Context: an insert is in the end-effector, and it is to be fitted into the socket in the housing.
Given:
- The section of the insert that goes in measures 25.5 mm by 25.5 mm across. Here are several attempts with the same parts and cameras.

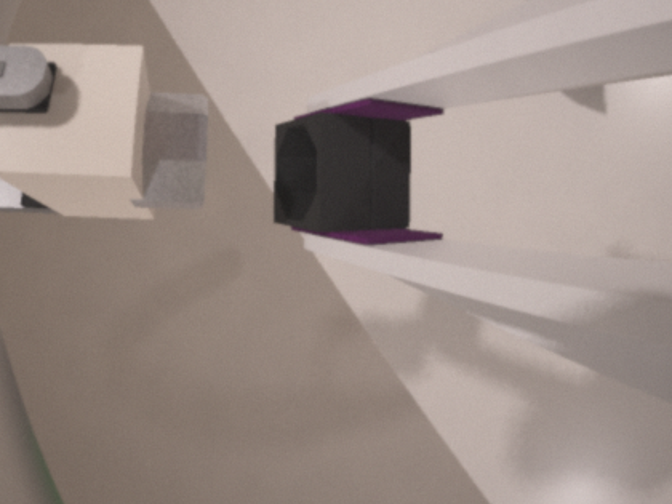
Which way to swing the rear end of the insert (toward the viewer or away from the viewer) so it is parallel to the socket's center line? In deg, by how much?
Toward, 12 degrees
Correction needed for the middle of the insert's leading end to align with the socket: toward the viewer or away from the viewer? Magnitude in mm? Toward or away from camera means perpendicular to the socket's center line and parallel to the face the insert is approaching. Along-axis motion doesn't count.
Away, 6.4 mm
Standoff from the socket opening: 26.7 mm

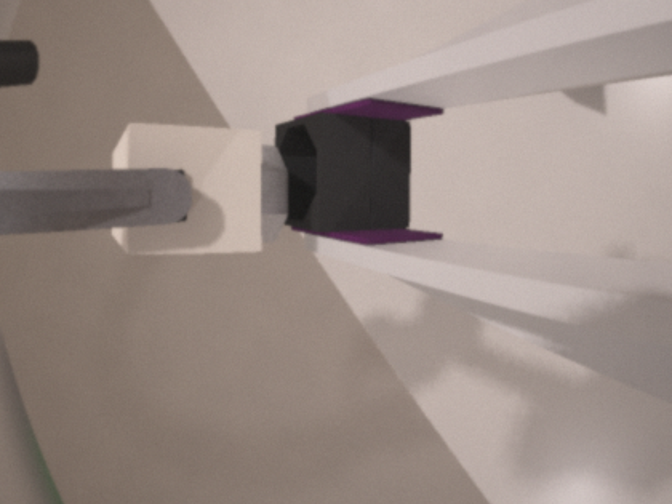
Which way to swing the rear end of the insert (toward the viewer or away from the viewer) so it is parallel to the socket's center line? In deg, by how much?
0 degrees
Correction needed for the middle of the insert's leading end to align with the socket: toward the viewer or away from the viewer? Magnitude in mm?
Toward, 3.8 mm
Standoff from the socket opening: 5.6 mm

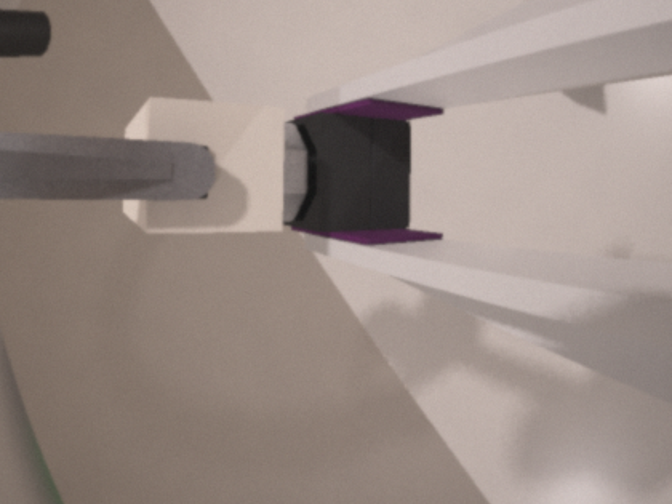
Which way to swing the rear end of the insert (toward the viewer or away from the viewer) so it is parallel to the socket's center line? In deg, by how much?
0 degrees
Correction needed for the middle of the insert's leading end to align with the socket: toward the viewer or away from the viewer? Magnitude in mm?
0.0 mm
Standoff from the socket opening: 2.3 mm

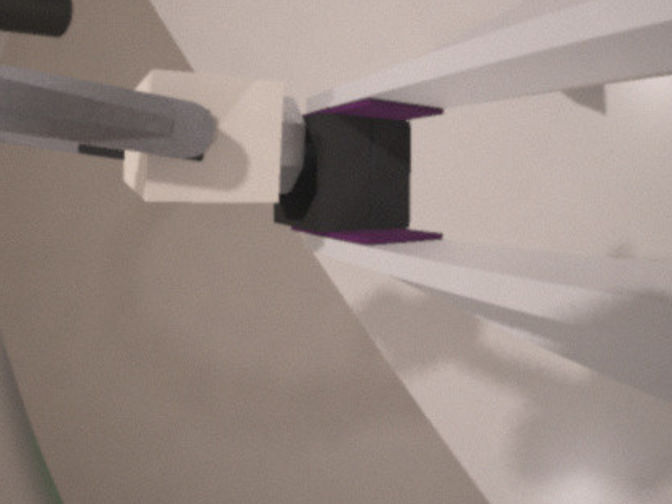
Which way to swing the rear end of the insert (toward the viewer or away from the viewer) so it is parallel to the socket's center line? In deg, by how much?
0 degrees
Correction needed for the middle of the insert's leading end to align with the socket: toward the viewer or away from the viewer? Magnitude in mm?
Toward, 2.4 mm
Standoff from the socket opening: 2.1 mm

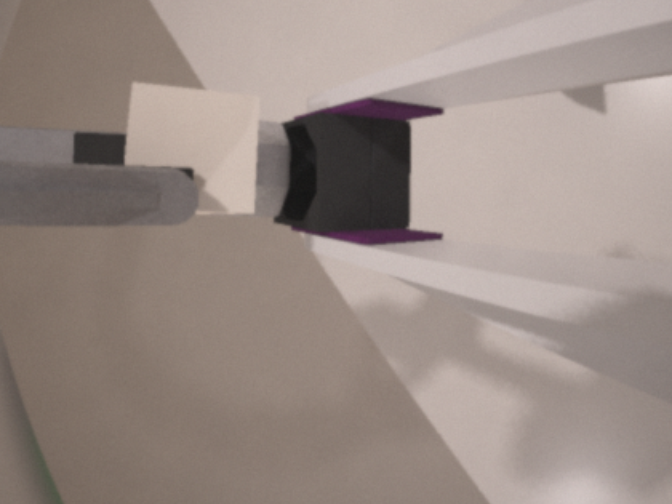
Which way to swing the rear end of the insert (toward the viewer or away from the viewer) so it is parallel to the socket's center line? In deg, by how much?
Toward, 4 degrees
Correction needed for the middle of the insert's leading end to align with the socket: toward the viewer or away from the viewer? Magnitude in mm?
Toward, 5.0 mm
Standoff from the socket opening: 3.9 mm

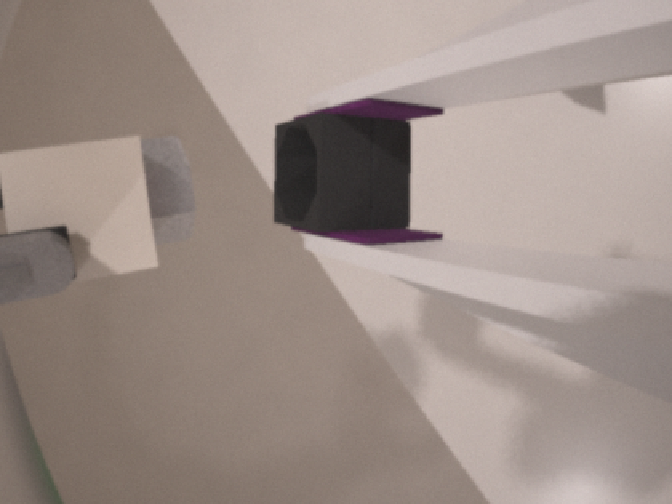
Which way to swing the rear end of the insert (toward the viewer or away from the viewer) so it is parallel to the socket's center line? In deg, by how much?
Away, 3 degrees
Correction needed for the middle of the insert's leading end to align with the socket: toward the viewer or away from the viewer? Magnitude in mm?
Toward, 2.8 mm
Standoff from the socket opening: 30.7 mm
